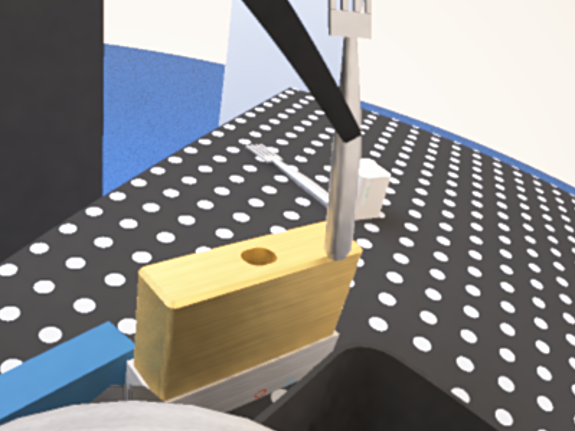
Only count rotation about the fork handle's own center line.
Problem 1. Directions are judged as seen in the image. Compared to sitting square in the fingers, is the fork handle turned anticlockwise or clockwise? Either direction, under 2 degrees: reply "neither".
anticlockwise
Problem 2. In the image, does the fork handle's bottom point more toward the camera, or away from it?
away
